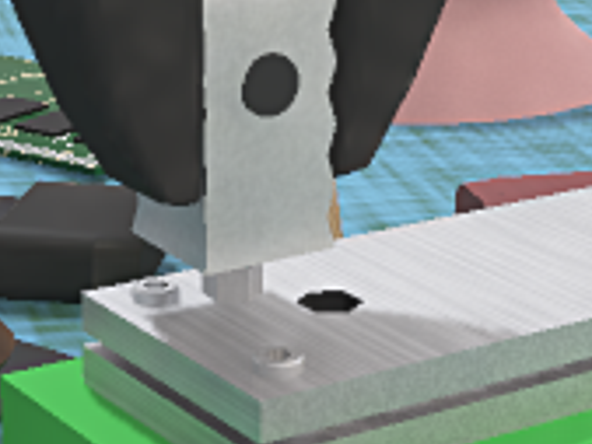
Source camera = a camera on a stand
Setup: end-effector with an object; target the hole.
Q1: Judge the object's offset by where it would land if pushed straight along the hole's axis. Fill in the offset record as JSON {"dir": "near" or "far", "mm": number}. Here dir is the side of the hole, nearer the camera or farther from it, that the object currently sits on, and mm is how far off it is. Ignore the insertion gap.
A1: {"dir": "near", "mm": 3.2}
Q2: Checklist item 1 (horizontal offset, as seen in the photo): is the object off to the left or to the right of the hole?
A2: Left
